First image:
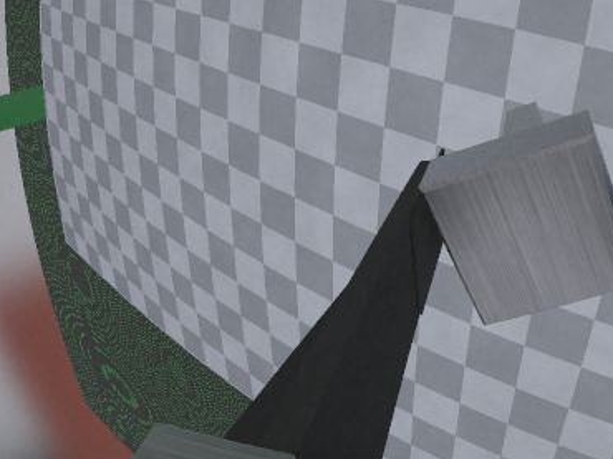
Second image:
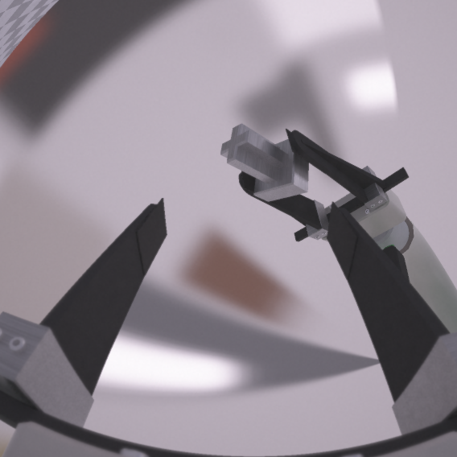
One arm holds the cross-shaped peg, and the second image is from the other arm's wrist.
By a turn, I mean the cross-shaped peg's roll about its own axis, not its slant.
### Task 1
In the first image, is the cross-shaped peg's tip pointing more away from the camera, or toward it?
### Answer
Away

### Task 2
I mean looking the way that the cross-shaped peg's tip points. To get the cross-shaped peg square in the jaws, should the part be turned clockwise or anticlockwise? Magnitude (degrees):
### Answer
20.0 deg clockwise

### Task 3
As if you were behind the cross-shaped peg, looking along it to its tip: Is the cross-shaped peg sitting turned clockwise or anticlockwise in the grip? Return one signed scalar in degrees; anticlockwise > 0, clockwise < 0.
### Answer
+20.0

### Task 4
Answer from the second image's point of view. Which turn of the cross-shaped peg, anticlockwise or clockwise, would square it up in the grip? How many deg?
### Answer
20.0 deg anticlockwise
